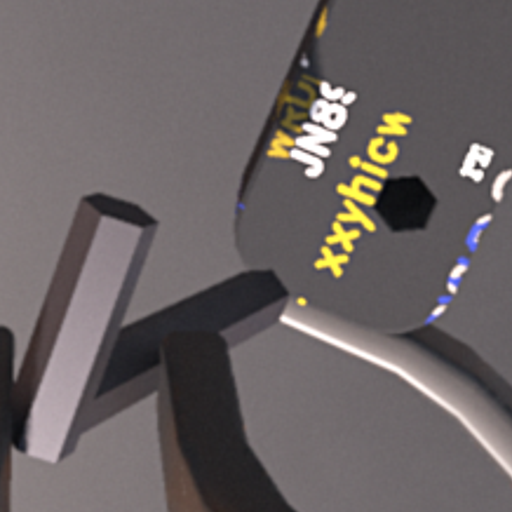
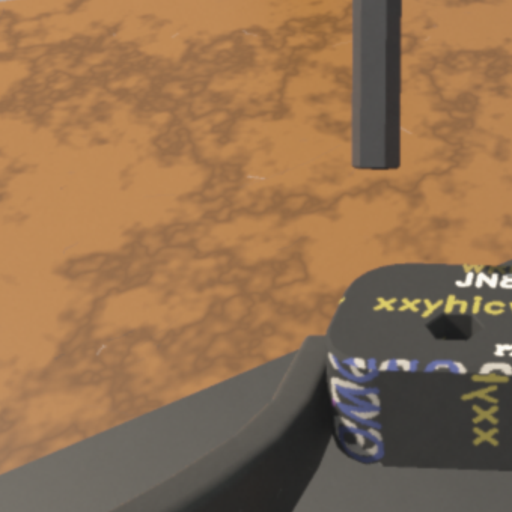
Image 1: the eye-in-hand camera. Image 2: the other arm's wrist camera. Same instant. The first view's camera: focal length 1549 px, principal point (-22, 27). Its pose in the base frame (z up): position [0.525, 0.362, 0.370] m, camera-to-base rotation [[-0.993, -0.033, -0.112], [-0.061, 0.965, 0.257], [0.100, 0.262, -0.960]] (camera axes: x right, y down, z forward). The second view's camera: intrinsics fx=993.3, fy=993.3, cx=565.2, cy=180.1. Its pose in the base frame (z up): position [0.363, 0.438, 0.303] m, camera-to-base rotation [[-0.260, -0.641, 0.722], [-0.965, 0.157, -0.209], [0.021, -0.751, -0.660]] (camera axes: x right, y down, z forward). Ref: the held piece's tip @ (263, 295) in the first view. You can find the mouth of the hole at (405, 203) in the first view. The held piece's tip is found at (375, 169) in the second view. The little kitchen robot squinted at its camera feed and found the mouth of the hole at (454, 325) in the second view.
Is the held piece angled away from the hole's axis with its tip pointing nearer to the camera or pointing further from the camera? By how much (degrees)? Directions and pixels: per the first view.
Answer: further, 9°
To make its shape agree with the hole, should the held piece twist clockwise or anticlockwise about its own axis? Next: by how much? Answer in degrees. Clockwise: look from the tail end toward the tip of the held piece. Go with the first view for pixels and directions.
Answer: clockwise, 3°
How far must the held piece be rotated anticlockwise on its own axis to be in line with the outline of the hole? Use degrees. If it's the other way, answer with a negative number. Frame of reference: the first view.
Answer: -3
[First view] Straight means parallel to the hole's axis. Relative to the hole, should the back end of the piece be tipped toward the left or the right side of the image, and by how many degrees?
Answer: Toward the right side, 18 degrees
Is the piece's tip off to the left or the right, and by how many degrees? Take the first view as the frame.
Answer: The right, 18°
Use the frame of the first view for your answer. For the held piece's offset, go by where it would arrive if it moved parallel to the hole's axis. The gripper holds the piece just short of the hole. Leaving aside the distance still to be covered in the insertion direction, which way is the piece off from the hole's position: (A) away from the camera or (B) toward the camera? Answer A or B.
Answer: A
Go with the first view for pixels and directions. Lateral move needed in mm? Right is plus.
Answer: 17.4 mm
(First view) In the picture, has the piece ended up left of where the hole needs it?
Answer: Yes
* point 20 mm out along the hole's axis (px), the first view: (418, 252)
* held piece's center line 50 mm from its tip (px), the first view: (62, 398)
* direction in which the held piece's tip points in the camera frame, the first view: [0.50, -0.03, 0.86]
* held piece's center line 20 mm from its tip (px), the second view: (377, 26)
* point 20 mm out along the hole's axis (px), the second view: (451, 191)
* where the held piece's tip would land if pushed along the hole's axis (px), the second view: (382, 276)
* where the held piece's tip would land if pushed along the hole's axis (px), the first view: (265, 250)
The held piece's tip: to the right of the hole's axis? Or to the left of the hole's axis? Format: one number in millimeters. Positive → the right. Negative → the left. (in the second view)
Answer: -9.8
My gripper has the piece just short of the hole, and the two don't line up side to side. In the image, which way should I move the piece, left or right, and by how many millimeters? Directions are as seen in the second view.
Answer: Right, 9.8 mm
